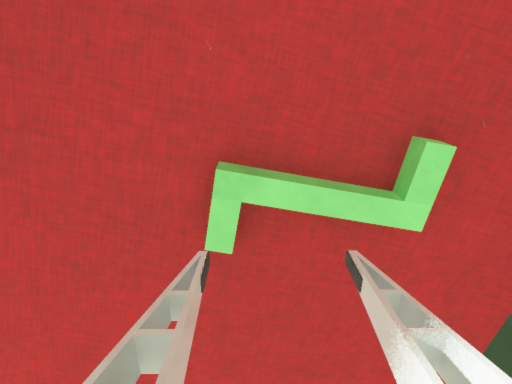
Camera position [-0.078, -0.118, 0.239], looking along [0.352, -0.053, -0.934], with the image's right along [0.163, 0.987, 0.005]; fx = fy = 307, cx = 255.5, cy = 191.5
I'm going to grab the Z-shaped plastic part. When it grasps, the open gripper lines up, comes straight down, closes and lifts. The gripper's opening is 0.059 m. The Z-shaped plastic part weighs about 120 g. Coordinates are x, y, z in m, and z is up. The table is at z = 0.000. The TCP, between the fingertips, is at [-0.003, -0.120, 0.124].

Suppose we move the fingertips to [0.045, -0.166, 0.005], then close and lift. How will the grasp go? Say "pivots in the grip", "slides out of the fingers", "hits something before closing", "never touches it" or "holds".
holds
